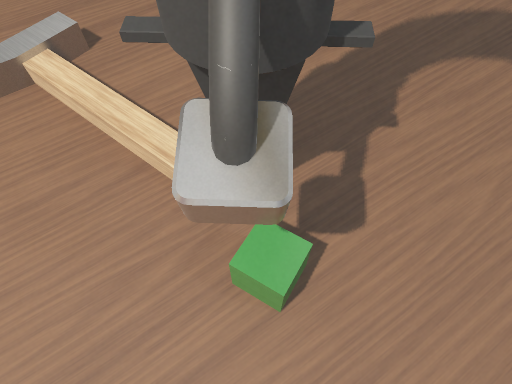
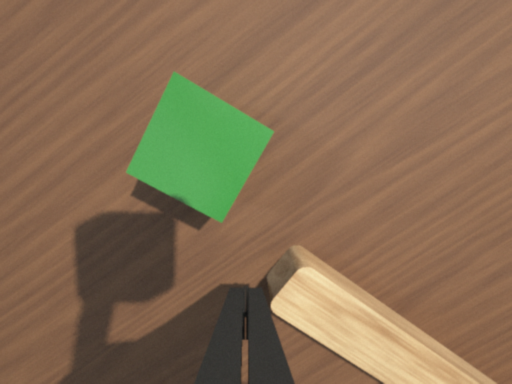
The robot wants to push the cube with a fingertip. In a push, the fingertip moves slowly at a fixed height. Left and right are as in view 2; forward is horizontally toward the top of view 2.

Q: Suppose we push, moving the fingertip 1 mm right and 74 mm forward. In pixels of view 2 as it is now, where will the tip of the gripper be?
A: [246, 144]

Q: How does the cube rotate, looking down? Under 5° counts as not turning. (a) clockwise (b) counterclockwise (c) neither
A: b
